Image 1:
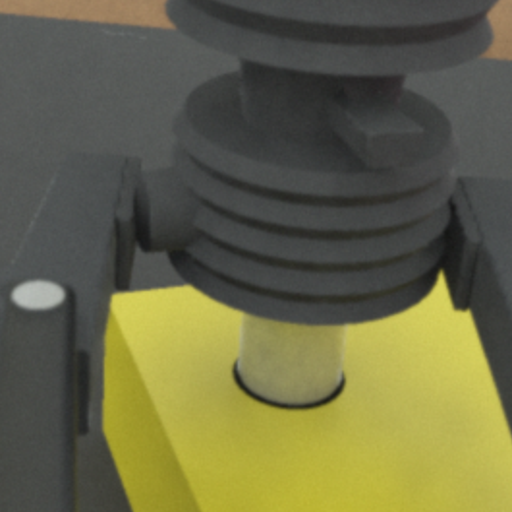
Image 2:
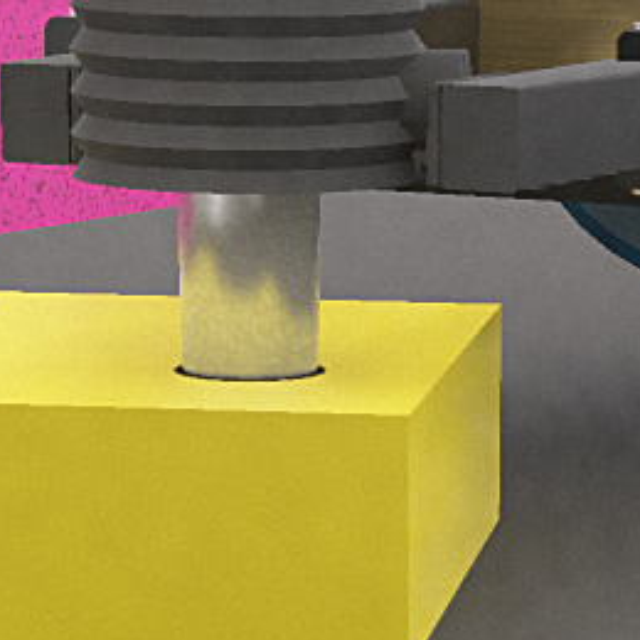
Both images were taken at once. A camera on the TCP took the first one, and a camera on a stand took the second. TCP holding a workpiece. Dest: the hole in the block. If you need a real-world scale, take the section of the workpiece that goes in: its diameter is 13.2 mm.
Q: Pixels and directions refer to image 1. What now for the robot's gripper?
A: It's lined up and straight, so push it straight in.
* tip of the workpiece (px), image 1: [288, 373]
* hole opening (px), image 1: [288, 374]
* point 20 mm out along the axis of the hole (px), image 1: [303, 237]
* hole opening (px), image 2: [250, 369]
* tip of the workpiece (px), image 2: [250, 368]
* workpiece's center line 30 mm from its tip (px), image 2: [248, 47]
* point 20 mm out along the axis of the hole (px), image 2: [248, 157]
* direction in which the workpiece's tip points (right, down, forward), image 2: [-0.01, 0.97, 0.24]
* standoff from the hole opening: 0 mm
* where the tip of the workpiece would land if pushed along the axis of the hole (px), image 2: [250, 369]
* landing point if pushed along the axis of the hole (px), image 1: [288, 374]
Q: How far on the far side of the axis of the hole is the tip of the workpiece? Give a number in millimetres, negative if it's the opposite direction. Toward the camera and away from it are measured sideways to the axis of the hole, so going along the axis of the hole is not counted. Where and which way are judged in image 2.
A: 0
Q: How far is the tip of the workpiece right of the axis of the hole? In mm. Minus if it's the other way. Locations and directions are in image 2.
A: 0
